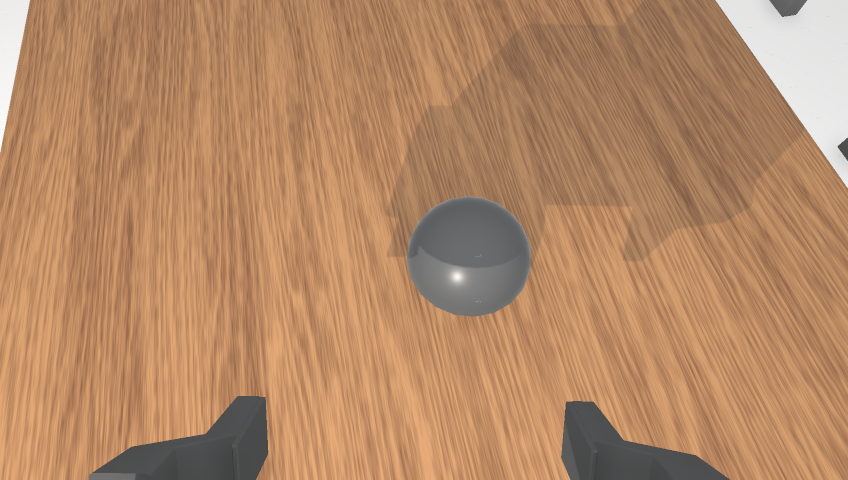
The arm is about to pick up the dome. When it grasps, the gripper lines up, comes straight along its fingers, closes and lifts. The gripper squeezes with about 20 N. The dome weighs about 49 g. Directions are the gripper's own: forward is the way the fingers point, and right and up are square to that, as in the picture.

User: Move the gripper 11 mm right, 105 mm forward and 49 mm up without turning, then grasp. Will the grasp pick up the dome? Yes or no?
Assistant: Yes

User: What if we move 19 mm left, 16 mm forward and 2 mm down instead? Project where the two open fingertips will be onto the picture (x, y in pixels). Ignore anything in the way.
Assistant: (229, 404) and (502, 408)

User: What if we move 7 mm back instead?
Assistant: (260, 436) and (567, 441)

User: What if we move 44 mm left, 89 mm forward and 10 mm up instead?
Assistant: (230, 308) and (433, 312)

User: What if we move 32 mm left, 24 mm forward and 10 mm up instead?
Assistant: (201, 365) and (467, 370)

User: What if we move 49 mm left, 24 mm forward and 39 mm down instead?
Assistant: (170, 475) and (424, 478)

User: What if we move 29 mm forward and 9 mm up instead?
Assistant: (287, 364) and (545, 368)

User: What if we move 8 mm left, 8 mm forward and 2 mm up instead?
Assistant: (251, 406) and (536, 411)

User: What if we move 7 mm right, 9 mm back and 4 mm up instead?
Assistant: (279, 429) and (592, 434)
